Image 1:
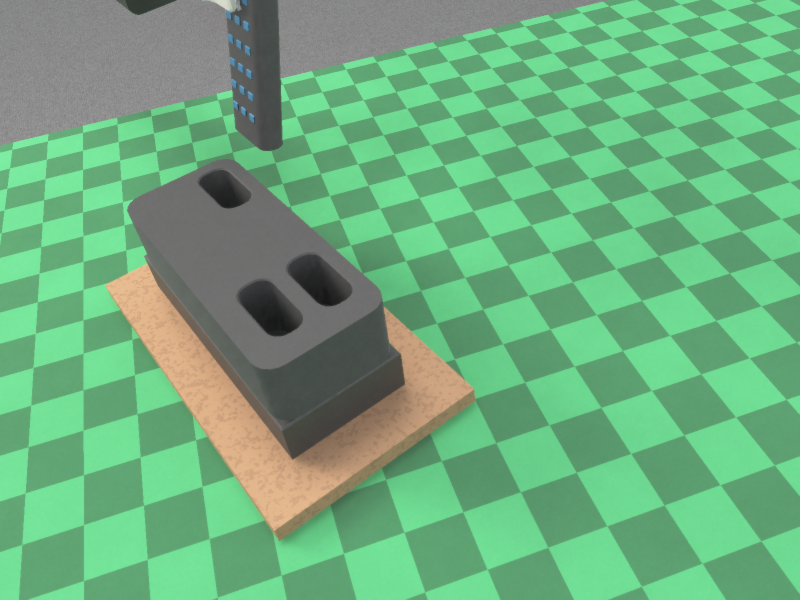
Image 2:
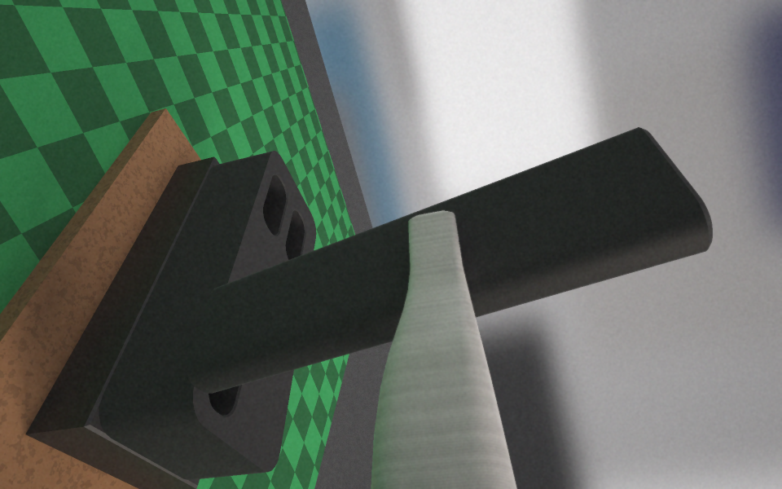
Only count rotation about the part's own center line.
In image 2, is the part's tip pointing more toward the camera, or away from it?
Away
